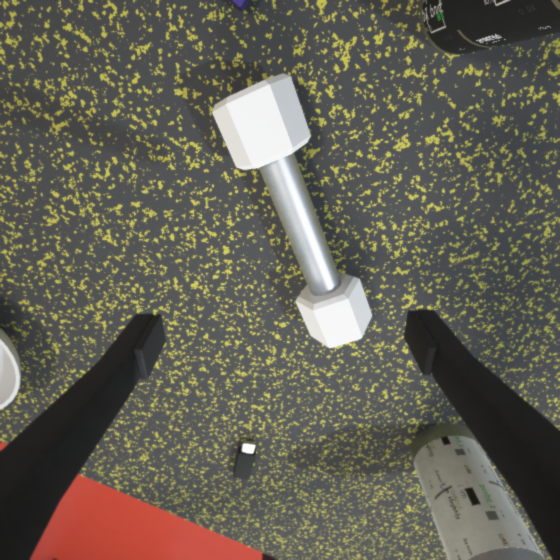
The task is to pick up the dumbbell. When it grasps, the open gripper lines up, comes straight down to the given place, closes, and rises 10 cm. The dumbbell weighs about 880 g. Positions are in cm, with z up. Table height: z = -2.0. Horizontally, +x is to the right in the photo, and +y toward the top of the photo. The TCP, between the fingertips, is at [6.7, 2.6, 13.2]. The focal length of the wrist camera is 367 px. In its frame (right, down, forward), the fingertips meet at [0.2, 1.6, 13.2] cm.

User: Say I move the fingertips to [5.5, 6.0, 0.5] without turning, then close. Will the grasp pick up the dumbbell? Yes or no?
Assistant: No

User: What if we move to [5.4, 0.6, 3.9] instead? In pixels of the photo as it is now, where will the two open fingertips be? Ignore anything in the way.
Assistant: [190, 268] and [332, 266]

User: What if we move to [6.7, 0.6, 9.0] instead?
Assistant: [194, 311] and [372, 309]

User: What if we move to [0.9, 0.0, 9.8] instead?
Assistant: [70, 332] and [252, 329]

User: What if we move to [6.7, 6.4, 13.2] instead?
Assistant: [146, 225] and [424, 220]

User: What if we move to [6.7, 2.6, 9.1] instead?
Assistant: [189, 276] and [377, 273]

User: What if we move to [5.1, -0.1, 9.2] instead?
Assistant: [162, 327] and [339, 324]

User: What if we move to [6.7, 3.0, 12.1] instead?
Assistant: [170, 300] and [397, 296]
